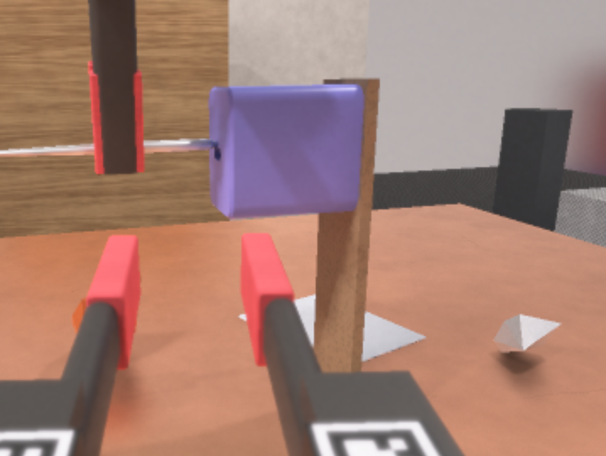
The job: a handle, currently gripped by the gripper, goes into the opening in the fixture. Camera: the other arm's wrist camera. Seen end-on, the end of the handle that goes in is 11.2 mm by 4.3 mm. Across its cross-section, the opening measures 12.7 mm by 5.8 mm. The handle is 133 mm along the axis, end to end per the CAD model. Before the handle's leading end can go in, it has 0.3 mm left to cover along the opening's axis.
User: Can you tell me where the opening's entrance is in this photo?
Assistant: (217, 153)

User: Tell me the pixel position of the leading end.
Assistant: (216, 143)

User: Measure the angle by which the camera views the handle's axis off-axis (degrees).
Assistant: 75

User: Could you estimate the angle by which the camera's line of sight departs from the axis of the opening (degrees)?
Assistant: 76

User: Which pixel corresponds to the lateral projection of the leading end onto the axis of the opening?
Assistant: (216, 153)

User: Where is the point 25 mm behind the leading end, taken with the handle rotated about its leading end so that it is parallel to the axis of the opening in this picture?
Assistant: (160, 146)

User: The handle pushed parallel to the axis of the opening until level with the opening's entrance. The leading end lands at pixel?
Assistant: (216, 143)
